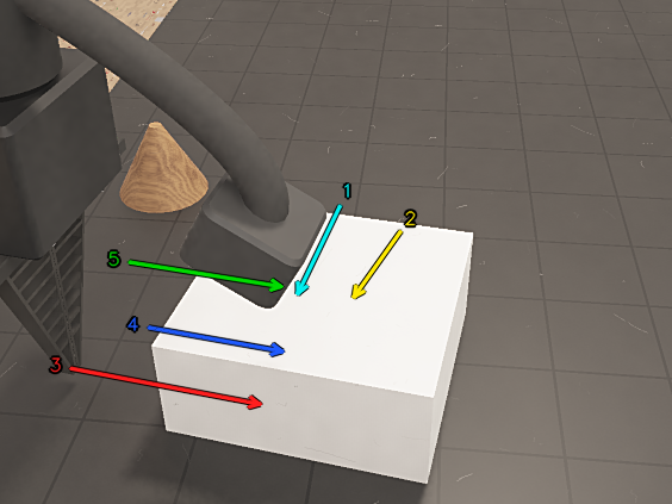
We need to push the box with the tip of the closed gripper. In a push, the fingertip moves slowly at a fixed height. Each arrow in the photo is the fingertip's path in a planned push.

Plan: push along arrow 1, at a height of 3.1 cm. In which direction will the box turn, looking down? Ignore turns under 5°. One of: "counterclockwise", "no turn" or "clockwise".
counterclockwise
